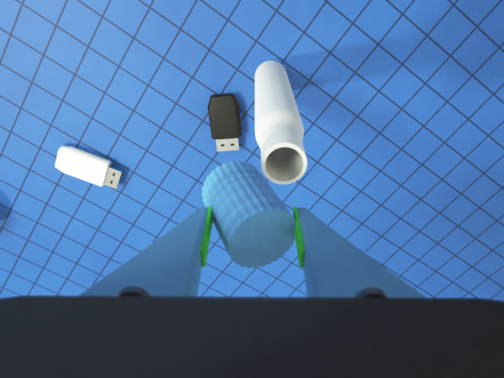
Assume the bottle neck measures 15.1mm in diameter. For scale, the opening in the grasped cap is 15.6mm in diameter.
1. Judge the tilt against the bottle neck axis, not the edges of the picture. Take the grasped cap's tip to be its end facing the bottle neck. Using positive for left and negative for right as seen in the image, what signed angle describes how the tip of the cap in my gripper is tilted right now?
21°

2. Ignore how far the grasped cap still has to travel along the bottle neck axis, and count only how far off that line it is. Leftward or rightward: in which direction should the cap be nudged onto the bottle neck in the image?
Rightward

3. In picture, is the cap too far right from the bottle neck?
No

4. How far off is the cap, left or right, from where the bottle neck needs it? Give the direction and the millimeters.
16.5 mm left

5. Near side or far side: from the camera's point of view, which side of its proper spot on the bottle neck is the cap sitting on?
Far side

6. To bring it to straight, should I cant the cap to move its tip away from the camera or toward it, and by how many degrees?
Tip away from the camera, 6°

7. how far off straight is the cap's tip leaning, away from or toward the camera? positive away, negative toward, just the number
-6°
